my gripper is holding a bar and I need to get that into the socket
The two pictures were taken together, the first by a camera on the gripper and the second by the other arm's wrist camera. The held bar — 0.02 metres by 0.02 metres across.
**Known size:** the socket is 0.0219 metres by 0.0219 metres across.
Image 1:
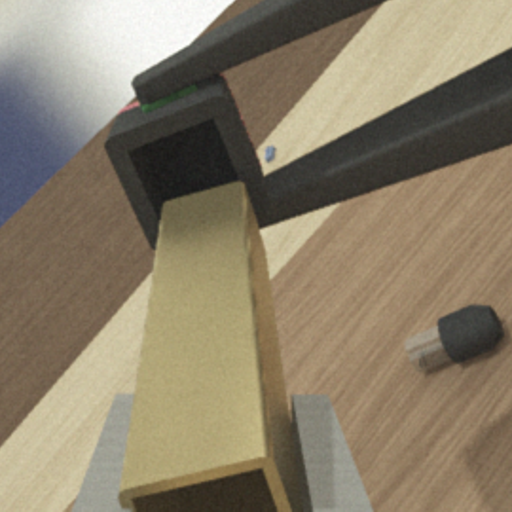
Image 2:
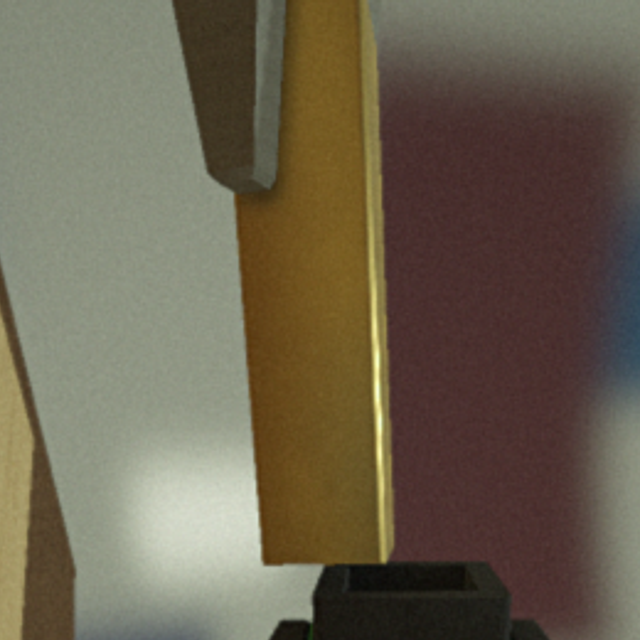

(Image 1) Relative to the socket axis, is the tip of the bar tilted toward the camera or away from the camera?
toward

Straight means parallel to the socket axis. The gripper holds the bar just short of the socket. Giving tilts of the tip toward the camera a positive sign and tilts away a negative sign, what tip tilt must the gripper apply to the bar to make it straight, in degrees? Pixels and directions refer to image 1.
-2°

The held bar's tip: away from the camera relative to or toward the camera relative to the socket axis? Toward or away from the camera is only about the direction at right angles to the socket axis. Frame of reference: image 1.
away

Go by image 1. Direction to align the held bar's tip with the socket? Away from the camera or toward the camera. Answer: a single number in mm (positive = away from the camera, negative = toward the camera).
-11.5

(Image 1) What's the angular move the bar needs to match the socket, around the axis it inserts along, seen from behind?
5 degrees counterclockwise

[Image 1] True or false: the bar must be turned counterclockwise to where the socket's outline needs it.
True

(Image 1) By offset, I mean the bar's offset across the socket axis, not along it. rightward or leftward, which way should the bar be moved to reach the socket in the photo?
leftward

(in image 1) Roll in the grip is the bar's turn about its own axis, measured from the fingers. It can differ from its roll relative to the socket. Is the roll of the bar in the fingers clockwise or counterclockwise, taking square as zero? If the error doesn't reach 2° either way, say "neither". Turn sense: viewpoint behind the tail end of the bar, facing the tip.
counterclockwise
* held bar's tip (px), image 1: [214, 228]
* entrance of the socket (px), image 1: [187, 175]
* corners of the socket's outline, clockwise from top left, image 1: [127, 151], [213, 117], [247, 199], [163, 230]
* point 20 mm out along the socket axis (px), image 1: [185, 211]
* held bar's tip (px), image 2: [331, 554]
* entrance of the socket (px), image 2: [408, 577]
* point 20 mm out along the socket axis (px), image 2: [409, 460]
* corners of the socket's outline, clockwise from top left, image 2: [348, 565], [464, 565], [479, 591], [342, 591]
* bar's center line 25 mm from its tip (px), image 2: [323, 402]
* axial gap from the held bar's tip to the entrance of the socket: 4.3 mm
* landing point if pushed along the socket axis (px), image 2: [332, 579]
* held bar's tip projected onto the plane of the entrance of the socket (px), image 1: [214, 220]
